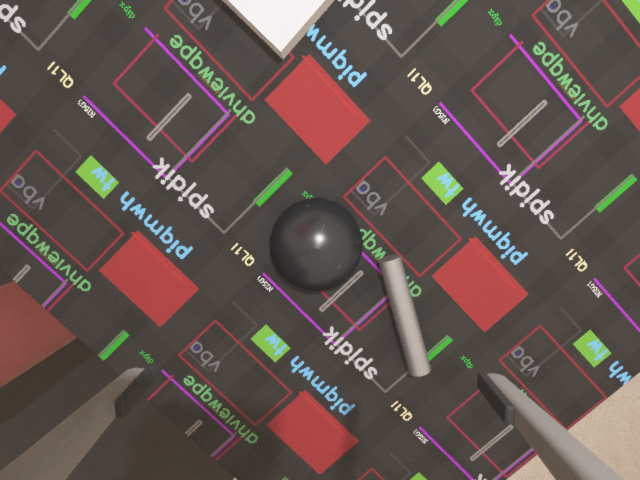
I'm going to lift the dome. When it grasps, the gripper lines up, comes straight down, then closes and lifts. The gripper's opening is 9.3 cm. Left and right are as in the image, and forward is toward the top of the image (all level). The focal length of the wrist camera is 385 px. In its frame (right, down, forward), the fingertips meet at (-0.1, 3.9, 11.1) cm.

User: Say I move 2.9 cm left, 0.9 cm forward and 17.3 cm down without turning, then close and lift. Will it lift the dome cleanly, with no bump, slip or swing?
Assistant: No.

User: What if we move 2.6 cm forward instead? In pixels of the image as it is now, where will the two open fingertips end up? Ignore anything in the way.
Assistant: (147, 285) and (482, 290)

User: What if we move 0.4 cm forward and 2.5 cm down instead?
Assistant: (183, 327) and (449, 332)

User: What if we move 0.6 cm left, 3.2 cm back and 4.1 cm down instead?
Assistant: (188, 397) and (417, 401)
